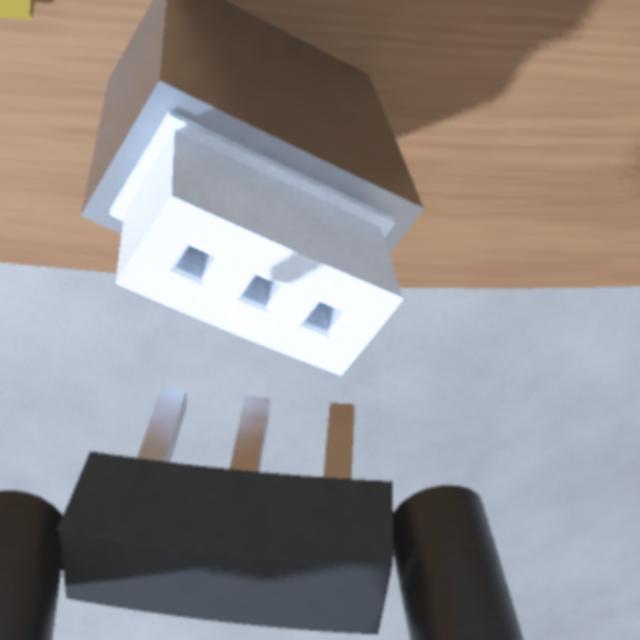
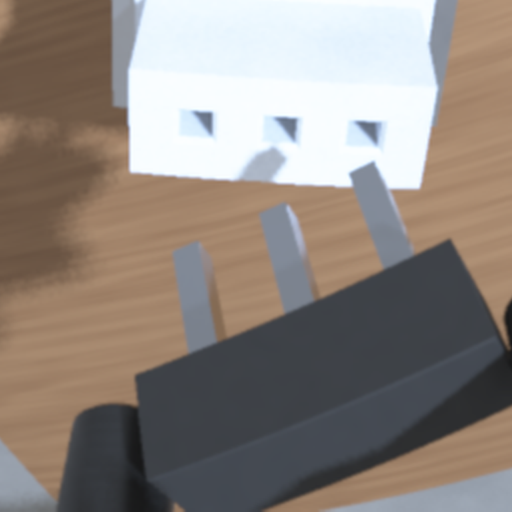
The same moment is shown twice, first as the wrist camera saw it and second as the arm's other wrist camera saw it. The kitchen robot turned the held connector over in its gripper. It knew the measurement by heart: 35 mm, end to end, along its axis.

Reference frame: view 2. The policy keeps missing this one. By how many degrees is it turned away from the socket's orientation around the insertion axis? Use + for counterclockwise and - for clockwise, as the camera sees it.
28.6°
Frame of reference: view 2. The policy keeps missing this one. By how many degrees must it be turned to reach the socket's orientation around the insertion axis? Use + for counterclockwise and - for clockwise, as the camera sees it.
-28.6°
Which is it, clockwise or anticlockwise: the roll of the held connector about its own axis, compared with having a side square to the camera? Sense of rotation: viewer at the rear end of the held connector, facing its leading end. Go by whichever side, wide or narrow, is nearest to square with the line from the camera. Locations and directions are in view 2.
Anticlockwise
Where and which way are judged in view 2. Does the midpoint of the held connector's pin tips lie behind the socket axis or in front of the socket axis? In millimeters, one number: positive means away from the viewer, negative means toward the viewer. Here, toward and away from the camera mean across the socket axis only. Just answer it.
-4.2
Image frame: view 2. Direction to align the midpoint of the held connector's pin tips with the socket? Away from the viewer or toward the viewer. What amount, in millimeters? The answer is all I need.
Away, 4.2 mm
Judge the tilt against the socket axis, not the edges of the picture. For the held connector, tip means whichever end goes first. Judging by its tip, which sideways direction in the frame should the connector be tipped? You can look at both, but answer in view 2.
Right
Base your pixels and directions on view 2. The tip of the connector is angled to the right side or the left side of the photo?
It is angled to the left side.
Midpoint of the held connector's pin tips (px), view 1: [257, 406]
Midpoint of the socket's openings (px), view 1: [262, 293]
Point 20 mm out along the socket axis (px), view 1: [270, 376]
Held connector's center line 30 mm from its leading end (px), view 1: [227, 556]
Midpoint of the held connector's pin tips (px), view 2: [278, 216]
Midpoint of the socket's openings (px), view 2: [279, 133]
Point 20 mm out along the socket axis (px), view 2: [277, 227]
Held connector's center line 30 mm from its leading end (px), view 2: [331, 405]
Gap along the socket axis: 22.5 mm
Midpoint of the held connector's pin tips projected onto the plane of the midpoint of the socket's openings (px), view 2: [280, 109]
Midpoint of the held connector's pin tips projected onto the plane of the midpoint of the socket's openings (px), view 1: [249, 311]
